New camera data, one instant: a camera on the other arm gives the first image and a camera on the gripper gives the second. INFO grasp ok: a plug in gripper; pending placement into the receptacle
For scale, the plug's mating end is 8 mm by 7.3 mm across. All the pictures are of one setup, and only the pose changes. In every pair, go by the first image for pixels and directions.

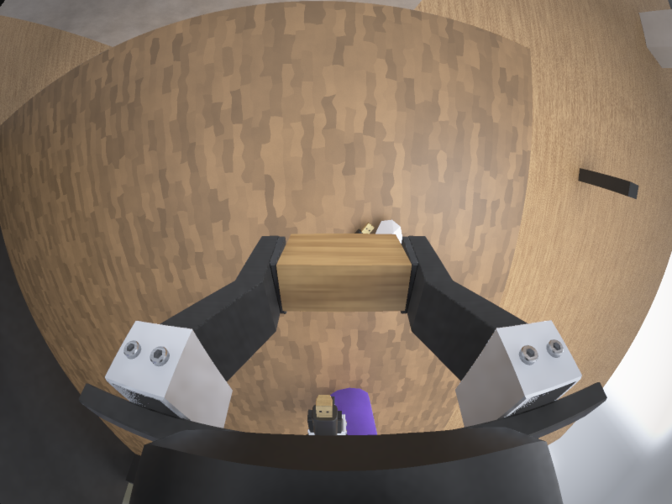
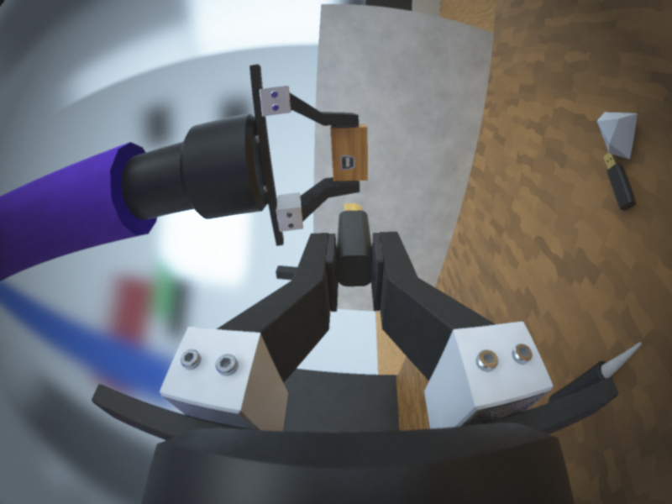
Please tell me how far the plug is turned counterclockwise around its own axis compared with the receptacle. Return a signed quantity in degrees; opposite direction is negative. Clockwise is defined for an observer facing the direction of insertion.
0
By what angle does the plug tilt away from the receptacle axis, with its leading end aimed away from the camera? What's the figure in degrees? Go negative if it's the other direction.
1

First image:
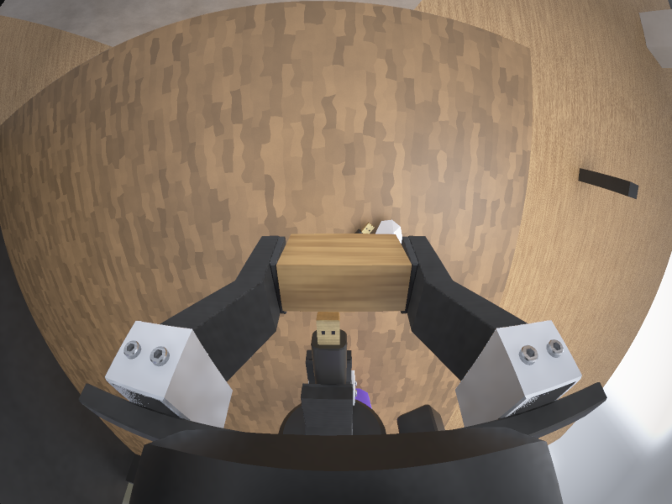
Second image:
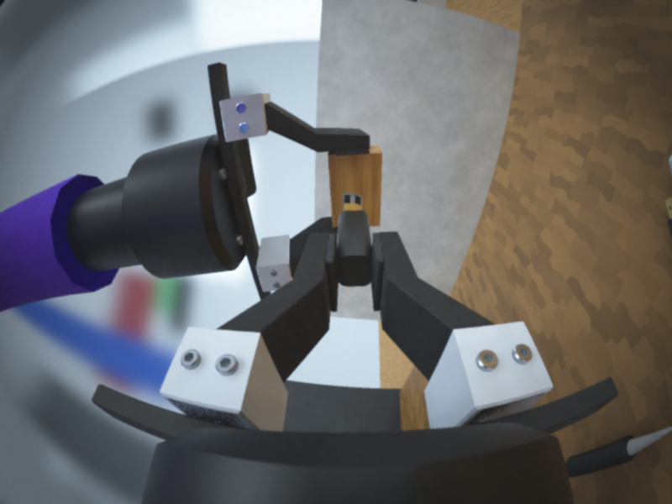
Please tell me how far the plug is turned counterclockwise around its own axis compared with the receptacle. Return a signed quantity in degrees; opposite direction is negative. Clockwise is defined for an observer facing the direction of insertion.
0
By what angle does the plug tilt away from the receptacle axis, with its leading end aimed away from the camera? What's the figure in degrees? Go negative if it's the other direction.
0

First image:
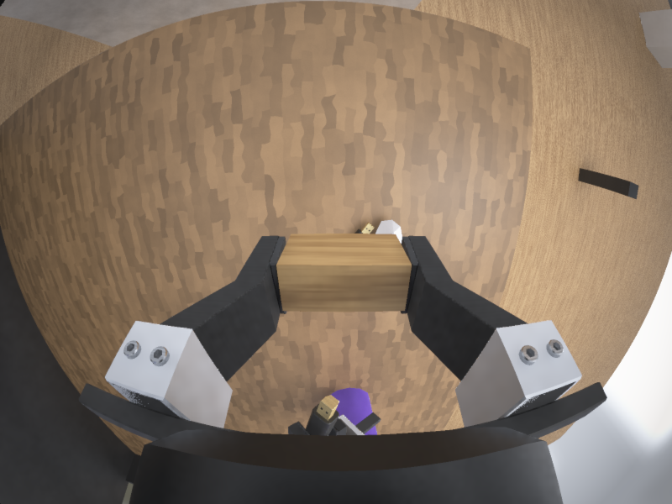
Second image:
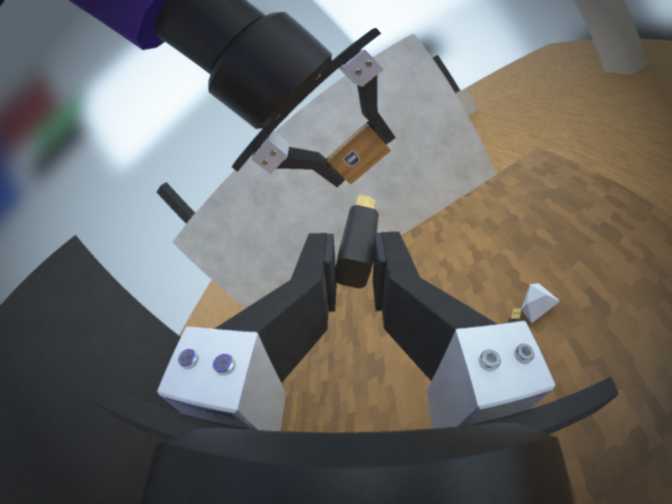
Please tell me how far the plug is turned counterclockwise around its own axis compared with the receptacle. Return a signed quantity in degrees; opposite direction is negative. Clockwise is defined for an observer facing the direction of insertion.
38
